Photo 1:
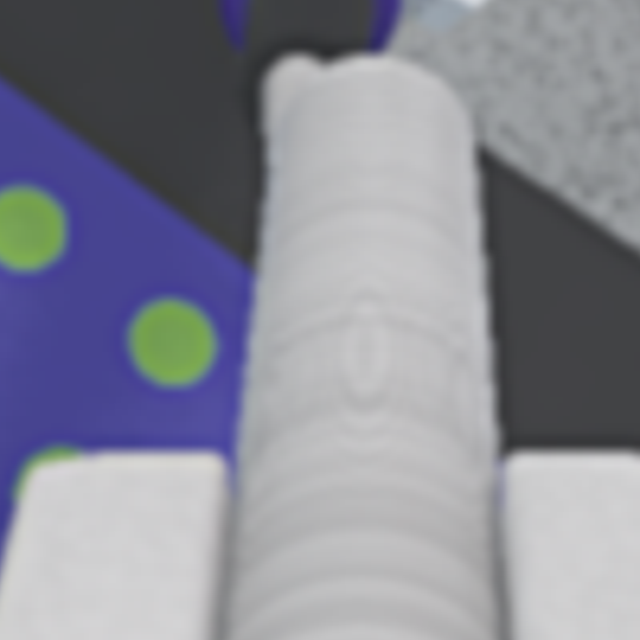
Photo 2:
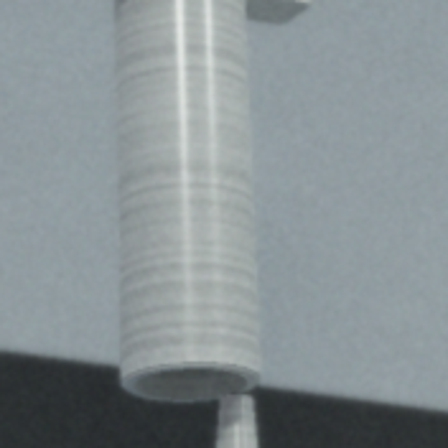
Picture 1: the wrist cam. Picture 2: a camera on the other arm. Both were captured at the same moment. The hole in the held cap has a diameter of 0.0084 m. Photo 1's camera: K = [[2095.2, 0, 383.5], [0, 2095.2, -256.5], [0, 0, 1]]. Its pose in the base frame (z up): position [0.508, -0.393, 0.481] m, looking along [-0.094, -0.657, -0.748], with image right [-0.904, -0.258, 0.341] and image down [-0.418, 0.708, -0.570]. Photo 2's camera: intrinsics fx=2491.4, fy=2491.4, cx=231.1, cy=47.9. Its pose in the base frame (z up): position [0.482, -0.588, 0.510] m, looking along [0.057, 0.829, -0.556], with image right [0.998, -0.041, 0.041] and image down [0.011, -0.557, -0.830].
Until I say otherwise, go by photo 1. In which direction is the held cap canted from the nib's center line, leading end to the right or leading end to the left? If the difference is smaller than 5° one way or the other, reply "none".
none
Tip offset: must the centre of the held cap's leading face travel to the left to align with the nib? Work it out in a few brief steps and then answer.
Leading end at (373, 146), nib at (291, 159)
Gap along the axis ≈ 0.3 mm
Pushed straight on, it lands at (373, 143)
Its miss has a component of 80.9 px to the right
Scale that way ≈ 19.15 px/mm
Offset = 80.9 / 19.15 = 4.2 mm
So: Yes
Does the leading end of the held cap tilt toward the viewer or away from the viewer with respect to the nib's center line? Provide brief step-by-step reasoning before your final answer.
If it were straight, the held cap would be seen about 25° from end-on
It's seen about 28° from end-on
Its tail end leans 28 - 25 = 3° away from the viewer, so its leading end points toward the viewer
So: Toward
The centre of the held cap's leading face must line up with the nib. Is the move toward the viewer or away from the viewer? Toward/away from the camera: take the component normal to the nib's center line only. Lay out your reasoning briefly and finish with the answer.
Photo 1: leading end at (373, 146), nib at (291, 159)
Photo 2: leading end at (191, 384), nib at (236, 397)
Let g be the gap along the axis, d the offset away from photo 1's camera, and s the offset to the right in photo 1
s ≈ 4.2 mm
In photo 1 it looks -1.2 mm out along the axis: 0.44 g + 0.9 d - 0.04 s = -1.2
In photo 2 it looks 1.0 mm out along the axis: 0.97 g - 0.21 d + 0.09 s = 1.0
Solving: g = 0.4 mm, d = -1.3 mm
So: Away
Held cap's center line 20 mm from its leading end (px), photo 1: (369, 366)
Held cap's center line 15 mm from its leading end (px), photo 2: (184, 191)
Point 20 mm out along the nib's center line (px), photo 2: (233, 143)
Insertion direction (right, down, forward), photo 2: [0.01, 0.93, -0.36]
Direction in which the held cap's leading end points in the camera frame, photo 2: [0.04, 0.92, -0.39]
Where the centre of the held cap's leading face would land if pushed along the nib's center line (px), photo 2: (191, 389)
